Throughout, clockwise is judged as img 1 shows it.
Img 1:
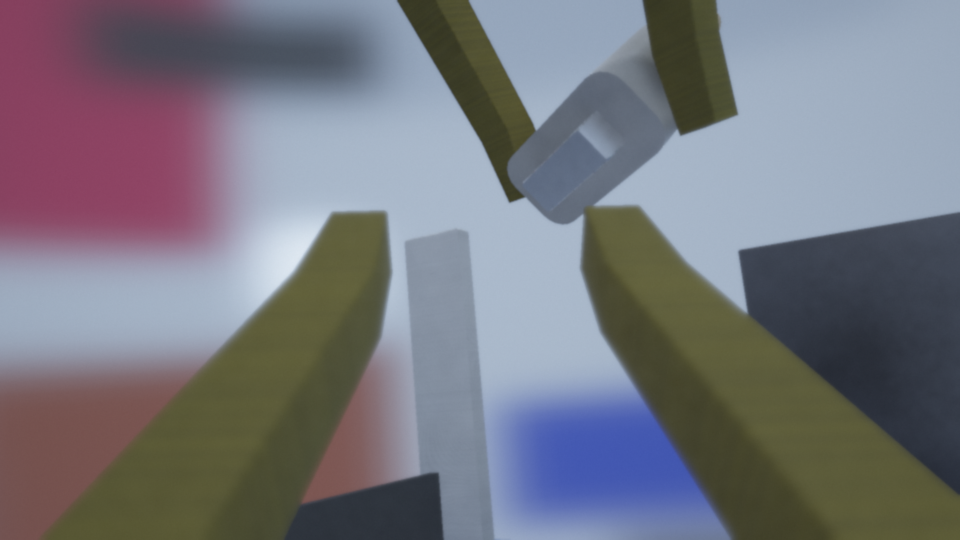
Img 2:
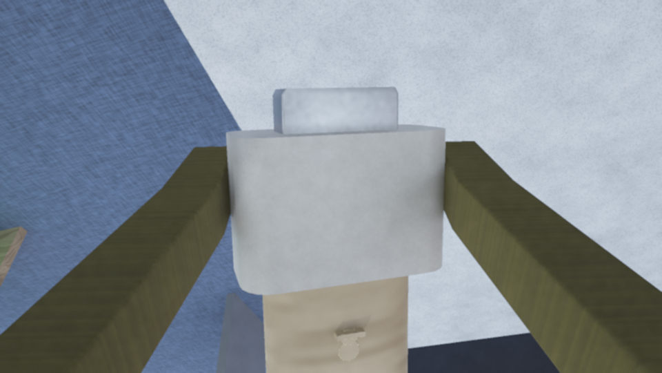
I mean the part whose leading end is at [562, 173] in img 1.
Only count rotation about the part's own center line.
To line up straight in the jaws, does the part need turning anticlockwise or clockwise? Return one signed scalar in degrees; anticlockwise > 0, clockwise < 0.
-16
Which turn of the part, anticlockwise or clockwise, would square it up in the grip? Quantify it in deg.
16° clockwise
